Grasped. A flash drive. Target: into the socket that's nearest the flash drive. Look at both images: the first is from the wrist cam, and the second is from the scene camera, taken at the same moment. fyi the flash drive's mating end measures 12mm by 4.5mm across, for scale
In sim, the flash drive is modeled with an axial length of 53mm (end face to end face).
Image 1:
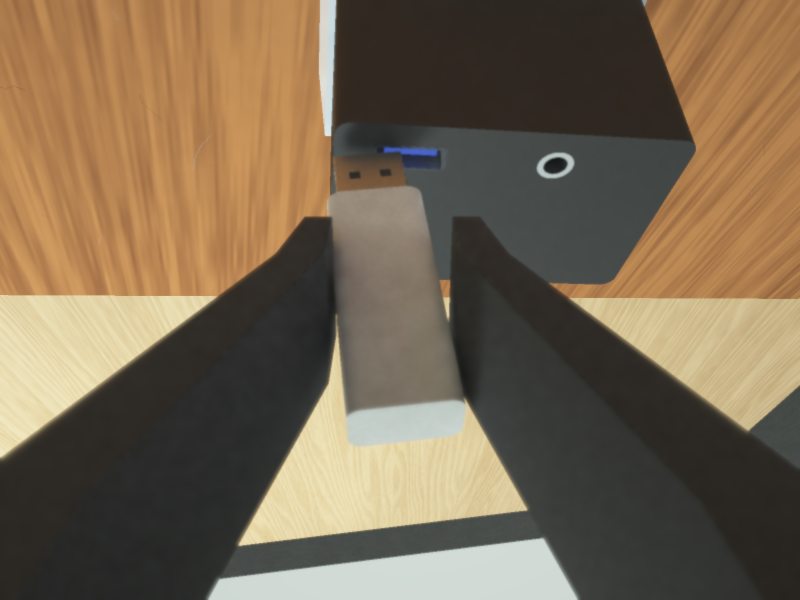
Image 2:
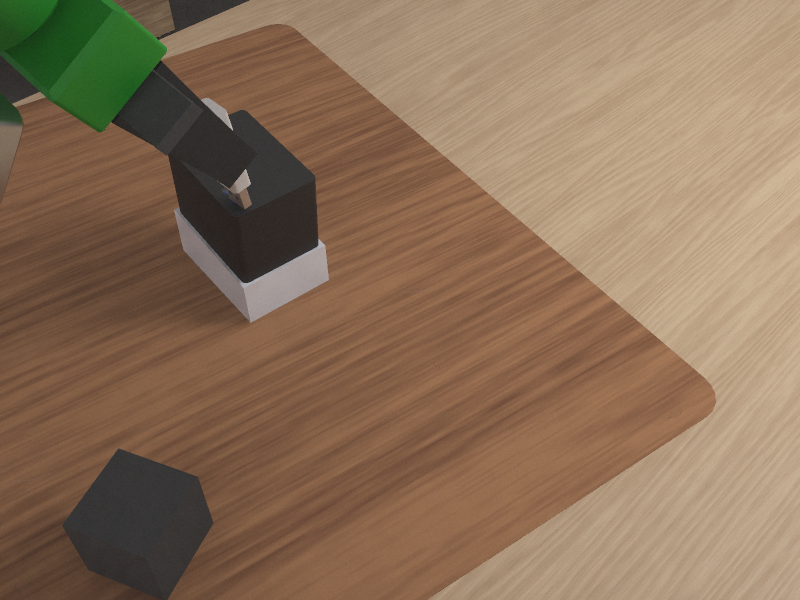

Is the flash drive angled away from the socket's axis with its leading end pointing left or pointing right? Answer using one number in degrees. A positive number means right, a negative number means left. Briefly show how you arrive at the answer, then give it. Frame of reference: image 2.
Leading end at [240, 201]
10 mm back along its center line: [235, 185]
If it were straight, that would be at [238, 185]
The difference has a component of 3.3 px left
At about 2.24 px/mm, that's 3.3 / 2.24 = 1.5 mm
Its back end leans asin(1.5 / 10) = 9° that way, so its leading end points right
Answer: 9
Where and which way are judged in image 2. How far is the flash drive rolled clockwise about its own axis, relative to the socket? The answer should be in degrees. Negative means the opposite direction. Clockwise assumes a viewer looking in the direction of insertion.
-6
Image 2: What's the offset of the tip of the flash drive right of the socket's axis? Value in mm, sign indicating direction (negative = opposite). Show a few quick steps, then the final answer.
Leading end at [240, 201], socket at [233, 195]
Gap along the axis ≈ 2.2 mm
Pushed straight in, it lands at [241, 204]
Its miss has a component of 6.4 px right
Scale that way ≈ 2.18 px/mm
Offset = 6.4 / 2.18 = 2.9 mm
Answer: 2.9
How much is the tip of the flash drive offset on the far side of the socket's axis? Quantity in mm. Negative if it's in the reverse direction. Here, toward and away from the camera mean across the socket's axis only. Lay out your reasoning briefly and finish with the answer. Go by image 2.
Image 2: leading end at [240, 201], socket at [233, 195]
Image 1: leading end at [367, 163], socket at [410, 158]
Let g be the gap along the axis, d the offset away from image 2's camera, and s the offset to the right in image 2
s ≈ 3.0 mm
In image 2 it looks -3.3 mm out along the axis: 0.74 g + 0.68 d = -3.3
In image 1 it looks -7.7 mm across the axis (right is positive): 0.81 d - 0.58 s = -7.7
Solving: g = 2.3 mm, d = -7.4 mm
Answer: -7.4
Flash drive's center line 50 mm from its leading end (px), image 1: [403, 403]
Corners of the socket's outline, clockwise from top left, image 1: [377, 146], [445, 150], [441, 169], [375, 166]
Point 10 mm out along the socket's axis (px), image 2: [230, 178]
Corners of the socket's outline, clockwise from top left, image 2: [221, 189], [230, 185], [244, 200], [235, 204]
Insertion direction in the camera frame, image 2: [-0.04, 0.64, 0.77]
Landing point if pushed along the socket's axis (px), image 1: [367, 153]
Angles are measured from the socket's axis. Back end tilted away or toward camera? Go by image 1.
toward
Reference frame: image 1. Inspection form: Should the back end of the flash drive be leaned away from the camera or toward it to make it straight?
The back end should be leaned 7° away from the camera.
